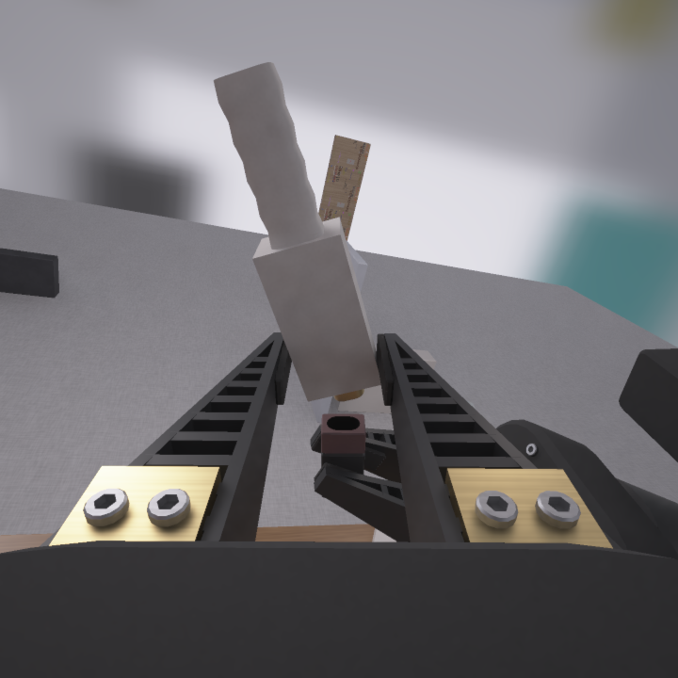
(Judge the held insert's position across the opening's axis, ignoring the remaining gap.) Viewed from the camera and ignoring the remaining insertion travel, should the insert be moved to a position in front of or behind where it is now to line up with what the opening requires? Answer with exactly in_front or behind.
in_front
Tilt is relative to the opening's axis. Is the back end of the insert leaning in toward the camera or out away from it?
toward
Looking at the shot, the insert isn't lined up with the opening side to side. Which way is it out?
Right
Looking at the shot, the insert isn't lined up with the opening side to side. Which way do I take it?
Left
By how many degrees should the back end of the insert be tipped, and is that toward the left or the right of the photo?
16.1°, toward the right.
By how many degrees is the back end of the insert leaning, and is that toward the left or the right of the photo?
16.1°, toward the left.
